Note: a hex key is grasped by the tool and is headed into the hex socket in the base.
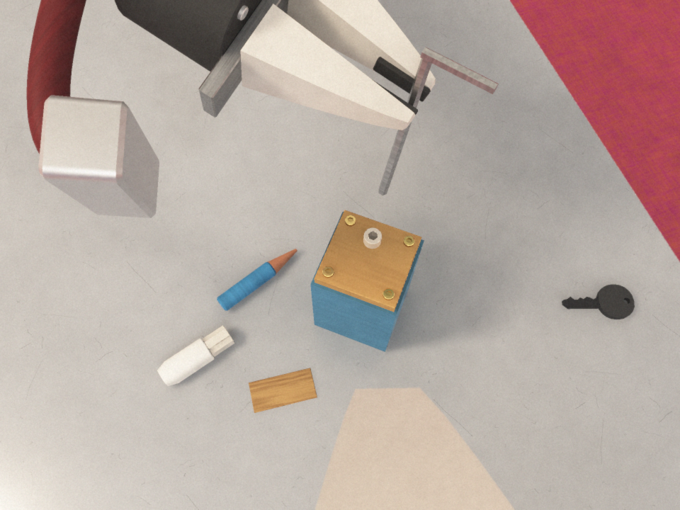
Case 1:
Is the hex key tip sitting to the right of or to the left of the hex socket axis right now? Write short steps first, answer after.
Tip at (382, 192), hex socket at (372, 235)
Gap along the axis ≈ 39.1 mm
Pushed straight in, it lands at (376, 229)
Its miss has a component of 3.1 px to the right
Scale that way ≈ 1.94 px/mm
Offset = 3.1 / 1.94 = 1.6 mm
Answer: Right
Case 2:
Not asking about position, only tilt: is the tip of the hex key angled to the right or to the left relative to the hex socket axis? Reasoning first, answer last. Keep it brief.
Tip at (382, 192)
50 mm back along its center line: (409, 110)
If it were straight, that would be at (391, 127)
The difference has a component of 15.6 px to the right
At about 2.58 px/mm, that's 15.6 / 2.58 = 6.0 mm
Its top leans asin(6.0 / 50) = 7° that way, so its tip points to the left
Answer: Left
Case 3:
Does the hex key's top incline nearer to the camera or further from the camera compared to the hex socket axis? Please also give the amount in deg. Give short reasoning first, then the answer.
Tip at (382, 192)
50 mm back along its center line: (409, 110)
If it were straight, that would be at (391, 127)
The difference has a component of 21.2 px further from the camera
At about 2.12 px/mm, that's 21.2 / 2.12 = 10.0 mm
Its top leans asin(10.0 / 50) = 12° that way, so its tip points nearer to the camera
Answer: 12° further
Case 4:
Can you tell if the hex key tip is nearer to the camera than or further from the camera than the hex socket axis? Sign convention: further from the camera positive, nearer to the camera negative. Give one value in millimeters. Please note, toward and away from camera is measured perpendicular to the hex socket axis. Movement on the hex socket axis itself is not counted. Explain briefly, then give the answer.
Tip at (382, 192), hex socket at (372, 235)
Gap along the axis ≈ 39.1 mm
Pushed straight in, it lands at (376, 229)
Its miss has a component of 6.3 px further from the camera
Scale that way ≈ 1.74 px/mm
Offset = 6.3 / 1.74 = 3.6 mm
Answer: 3.6
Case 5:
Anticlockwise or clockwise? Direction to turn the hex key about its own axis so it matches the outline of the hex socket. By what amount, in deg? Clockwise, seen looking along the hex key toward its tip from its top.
Hard to tell from this view: probably between 2° clockwise and 29° anticlockwise. A closer look or another angle would help.
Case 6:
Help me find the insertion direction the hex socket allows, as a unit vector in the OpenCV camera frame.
[-0.01, 0.40, 0.92]
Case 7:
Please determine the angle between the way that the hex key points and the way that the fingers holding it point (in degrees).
78
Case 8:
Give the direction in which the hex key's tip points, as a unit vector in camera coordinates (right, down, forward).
[-0.15, 0.55, 0.82]
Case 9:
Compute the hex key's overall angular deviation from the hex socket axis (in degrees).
13
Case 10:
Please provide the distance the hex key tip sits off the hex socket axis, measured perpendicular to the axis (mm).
3.9
